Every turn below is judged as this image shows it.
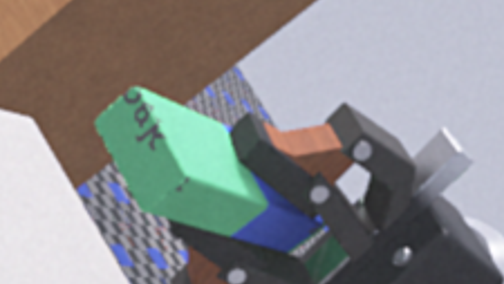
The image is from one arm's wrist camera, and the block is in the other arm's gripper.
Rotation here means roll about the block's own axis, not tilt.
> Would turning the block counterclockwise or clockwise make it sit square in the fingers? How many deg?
9 deg counterclockwise
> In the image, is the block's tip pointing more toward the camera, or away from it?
toward
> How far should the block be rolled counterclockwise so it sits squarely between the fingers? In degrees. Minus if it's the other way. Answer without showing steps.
9
